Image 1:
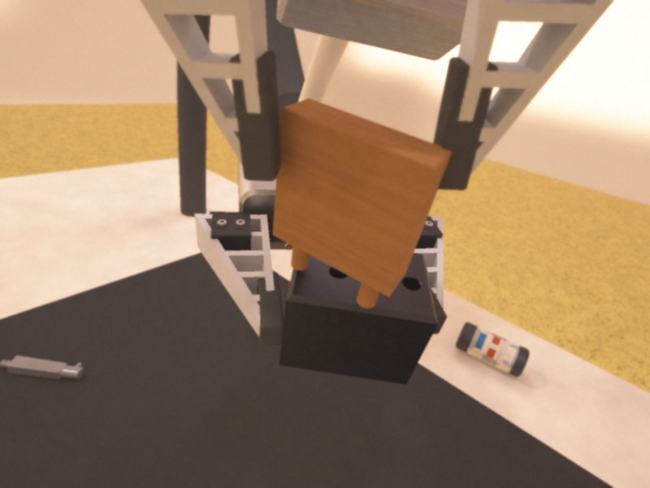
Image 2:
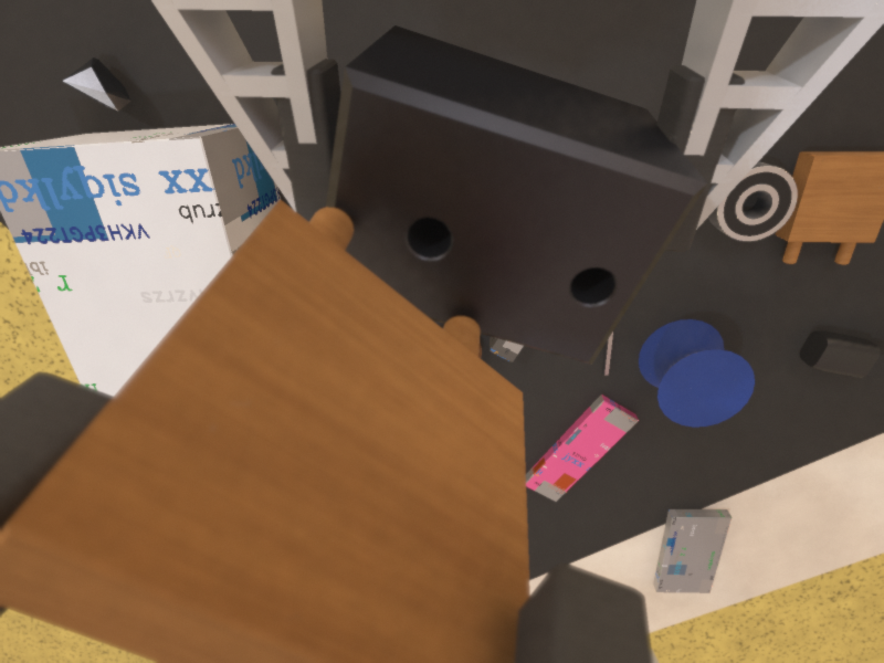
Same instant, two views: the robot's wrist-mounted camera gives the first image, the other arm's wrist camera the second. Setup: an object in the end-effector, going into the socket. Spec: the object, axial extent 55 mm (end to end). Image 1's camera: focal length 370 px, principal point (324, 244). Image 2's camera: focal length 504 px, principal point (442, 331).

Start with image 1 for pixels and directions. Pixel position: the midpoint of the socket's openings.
(375, 277)

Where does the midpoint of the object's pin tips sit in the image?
(331, 283)

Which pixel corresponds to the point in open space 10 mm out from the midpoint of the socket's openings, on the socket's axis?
(381, 256)

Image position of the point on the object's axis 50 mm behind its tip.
(360, 145)

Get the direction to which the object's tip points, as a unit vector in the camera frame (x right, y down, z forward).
[-0.14, 0.76, 0.63]

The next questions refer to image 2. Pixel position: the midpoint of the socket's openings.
(512, 263)

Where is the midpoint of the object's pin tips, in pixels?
(401, 280)

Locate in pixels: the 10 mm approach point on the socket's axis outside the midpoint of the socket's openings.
(513, 300)

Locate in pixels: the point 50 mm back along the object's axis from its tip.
(301, 615)

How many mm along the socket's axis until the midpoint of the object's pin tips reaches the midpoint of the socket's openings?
1.2 mm

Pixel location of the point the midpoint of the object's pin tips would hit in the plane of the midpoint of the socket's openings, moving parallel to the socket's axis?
(403, 275)

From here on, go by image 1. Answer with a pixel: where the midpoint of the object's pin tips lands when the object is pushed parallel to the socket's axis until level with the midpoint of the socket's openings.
(330, 285)

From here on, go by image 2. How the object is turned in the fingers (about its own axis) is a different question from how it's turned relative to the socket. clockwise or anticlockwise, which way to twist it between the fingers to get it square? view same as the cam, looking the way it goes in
anticlockwise

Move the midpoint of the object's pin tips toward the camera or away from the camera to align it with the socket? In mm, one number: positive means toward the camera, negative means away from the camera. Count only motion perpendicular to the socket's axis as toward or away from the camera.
4.9

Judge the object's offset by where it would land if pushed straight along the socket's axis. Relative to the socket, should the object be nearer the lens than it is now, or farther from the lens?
Nearer

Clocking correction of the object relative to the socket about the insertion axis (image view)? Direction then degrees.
CCW 28 deg

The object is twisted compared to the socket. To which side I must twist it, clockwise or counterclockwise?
Counterclockwise

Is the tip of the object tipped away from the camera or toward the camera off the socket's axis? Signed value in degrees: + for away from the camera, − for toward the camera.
0
